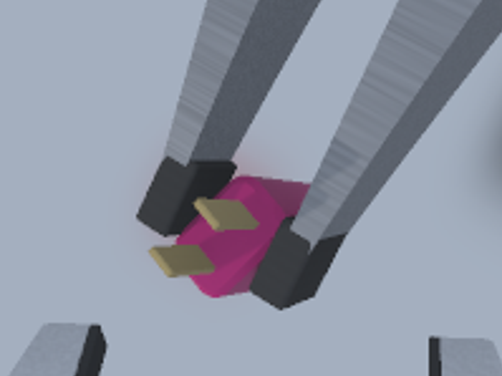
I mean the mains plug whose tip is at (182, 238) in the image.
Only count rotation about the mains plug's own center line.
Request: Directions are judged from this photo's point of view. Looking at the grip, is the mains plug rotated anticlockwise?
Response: No
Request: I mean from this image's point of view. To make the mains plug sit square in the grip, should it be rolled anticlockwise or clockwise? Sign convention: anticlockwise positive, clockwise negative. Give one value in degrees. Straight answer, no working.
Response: 18
